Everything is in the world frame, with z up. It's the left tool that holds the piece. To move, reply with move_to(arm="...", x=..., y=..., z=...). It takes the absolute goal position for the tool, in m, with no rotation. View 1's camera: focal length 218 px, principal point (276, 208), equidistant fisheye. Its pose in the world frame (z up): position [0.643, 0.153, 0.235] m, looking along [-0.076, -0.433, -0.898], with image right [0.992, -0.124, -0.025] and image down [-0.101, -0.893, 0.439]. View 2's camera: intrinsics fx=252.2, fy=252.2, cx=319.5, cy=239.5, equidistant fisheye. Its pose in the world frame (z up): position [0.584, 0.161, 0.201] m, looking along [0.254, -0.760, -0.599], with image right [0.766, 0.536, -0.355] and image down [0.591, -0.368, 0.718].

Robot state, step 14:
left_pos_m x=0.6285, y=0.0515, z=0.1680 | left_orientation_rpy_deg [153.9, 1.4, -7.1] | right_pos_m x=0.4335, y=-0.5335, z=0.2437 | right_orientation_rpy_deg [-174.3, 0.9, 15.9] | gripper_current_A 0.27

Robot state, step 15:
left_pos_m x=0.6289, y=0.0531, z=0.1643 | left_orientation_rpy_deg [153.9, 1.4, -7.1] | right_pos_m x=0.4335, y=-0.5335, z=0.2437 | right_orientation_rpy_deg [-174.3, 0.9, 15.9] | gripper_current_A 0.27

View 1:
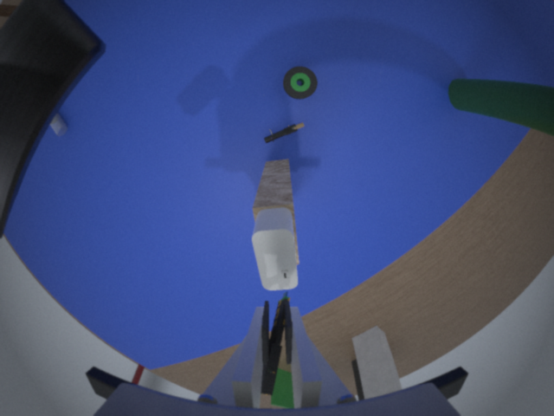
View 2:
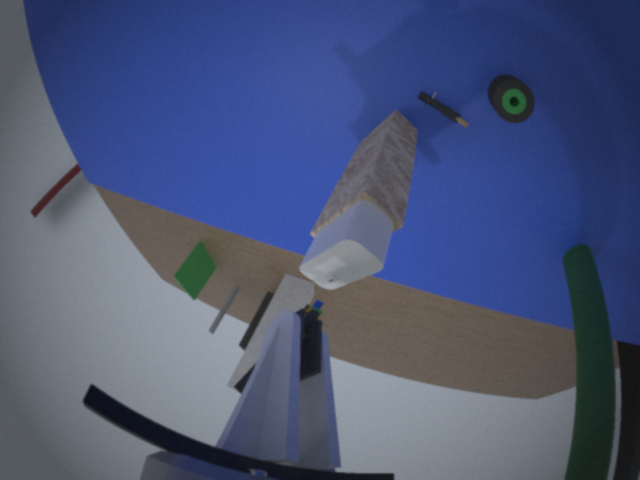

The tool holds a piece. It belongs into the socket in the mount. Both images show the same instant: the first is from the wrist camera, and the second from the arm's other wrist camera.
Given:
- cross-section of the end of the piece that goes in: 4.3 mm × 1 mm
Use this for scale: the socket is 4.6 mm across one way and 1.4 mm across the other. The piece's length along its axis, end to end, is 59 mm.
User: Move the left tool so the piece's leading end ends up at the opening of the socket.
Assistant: move_to(arm="left", x=0.6289, y=0.0552, z=0.1518)

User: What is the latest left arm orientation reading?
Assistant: [153.9, 1.4, -7.1]

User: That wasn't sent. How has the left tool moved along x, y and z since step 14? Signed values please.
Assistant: x=0.0004, y=0.0016, z=-0.0037
